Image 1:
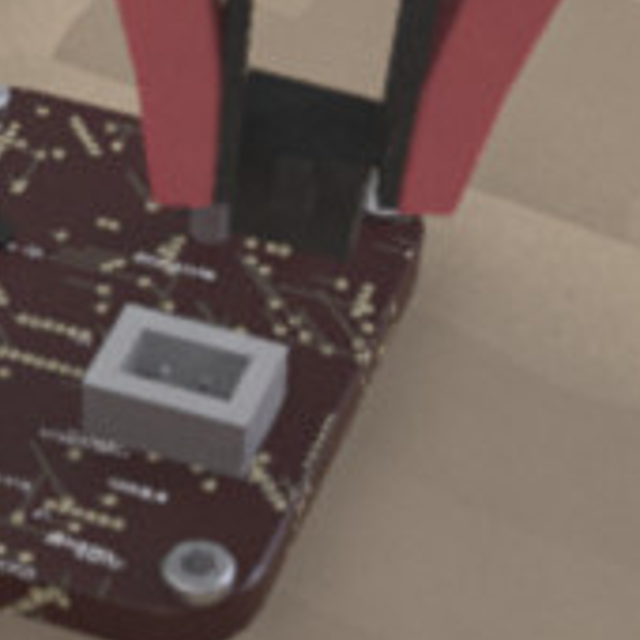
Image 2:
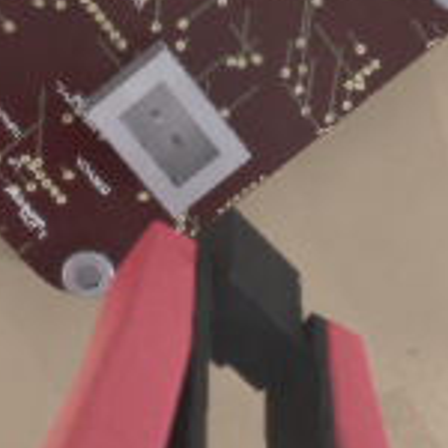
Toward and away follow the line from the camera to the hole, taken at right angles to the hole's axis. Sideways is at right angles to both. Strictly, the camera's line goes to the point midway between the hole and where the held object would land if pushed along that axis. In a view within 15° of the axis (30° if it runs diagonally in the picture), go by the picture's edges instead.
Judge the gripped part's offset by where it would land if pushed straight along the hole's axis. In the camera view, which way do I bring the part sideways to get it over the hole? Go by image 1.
To the left
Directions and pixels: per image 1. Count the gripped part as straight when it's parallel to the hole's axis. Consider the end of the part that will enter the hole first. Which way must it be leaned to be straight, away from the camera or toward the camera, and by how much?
Toward the camera, 16.7°
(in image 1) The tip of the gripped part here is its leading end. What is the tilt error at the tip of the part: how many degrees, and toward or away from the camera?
16.7° away from the camera
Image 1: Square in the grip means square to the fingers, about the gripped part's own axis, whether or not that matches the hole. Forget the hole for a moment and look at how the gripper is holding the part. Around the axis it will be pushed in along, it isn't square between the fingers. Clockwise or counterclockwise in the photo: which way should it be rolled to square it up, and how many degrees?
counterclockwise, 15.0 degrees
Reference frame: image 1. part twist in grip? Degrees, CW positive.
+15.0°
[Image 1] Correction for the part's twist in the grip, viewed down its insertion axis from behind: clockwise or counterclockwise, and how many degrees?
Counterclockwise 15.0°
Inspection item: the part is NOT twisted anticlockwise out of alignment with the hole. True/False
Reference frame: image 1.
False
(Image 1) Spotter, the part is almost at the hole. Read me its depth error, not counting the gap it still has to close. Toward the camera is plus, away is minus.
+3.5 mm
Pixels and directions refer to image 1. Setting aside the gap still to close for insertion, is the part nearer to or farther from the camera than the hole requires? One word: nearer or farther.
nearer
